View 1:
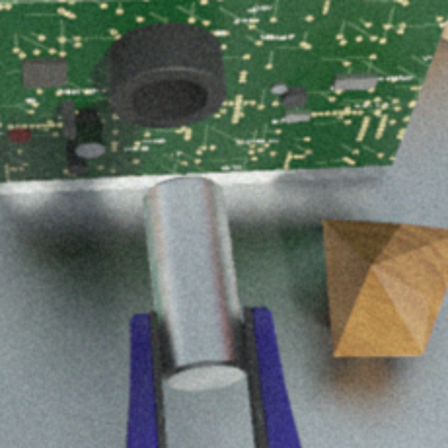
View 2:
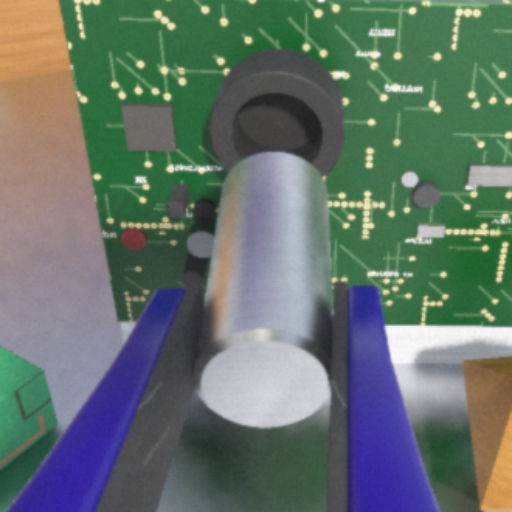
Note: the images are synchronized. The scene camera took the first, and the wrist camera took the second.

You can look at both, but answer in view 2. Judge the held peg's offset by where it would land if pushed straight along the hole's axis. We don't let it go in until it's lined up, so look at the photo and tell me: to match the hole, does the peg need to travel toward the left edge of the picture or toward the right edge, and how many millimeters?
Toward the left edge, 1.2 mm

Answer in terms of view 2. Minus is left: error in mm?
1.2 mm

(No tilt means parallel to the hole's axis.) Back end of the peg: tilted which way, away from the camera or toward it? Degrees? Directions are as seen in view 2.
Away from the camera, 2°

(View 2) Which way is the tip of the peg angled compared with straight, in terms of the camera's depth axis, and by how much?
Toward the camera, 2°

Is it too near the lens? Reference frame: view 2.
Yes

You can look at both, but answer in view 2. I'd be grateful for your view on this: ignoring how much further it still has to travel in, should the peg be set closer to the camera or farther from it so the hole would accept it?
farther

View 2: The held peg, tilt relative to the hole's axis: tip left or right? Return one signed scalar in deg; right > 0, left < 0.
-2

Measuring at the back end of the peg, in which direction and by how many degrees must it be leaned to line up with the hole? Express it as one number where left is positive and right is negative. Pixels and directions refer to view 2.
+2°
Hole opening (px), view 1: (168, 100)
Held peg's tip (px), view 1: (182, 191)
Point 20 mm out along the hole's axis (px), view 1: (175, 178)
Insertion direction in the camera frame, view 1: [-0.06, -0.91, 0.41]
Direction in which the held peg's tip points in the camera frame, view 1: [-0.10, -0.93, 0.37]
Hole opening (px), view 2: (277, 135)
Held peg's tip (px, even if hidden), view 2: (275, 194)
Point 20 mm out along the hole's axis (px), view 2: (269, 187)
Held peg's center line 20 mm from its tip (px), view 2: (271, 269)
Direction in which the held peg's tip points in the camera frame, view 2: [-0.06, -0.60, 0.80]
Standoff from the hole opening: 23.8 mm
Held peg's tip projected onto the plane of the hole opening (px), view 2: (283, 130)
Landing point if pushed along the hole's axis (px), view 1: (174, 97)
